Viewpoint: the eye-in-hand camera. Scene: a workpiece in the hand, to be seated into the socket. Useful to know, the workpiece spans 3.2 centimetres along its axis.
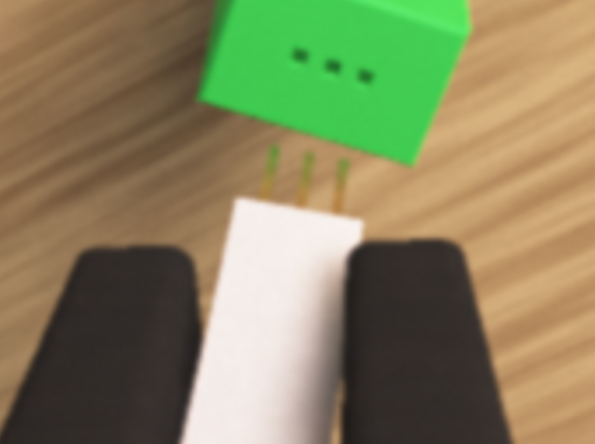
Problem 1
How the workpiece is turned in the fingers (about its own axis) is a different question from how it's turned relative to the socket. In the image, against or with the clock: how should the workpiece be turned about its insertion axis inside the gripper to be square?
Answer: against the clock
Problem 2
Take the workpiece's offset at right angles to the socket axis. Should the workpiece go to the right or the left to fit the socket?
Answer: It should go to the right.
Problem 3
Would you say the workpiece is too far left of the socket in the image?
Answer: Yes
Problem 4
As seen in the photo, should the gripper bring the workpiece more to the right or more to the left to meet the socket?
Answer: It should bring it more to the right.
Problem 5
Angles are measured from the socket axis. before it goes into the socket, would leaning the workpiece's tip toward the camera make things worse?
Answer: yes
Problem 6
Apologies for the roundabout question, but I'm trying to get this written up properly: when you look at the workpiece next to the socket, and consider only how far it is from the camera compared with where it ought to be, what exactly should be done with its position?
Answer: Move it closer to the camera
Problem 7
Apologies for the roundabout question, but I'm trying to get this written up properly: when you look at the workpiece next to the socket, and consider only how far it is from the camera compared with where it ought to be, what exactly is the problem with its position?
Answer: It's too far from the camera
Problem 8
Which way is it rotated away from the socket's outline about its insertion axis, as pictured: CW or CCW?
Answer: CCW
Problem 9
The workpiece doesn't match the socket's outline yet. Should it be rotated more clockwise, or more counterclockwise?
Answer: It should be rotated more clockwise.
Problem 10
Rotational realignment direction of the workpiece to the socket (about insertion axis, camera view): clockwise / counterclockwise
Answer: clockwise
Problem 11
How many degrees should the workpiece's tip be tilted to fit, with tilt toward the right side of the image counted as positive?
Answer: -4°
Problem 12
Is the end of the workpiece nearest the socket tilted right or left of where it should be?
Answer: right
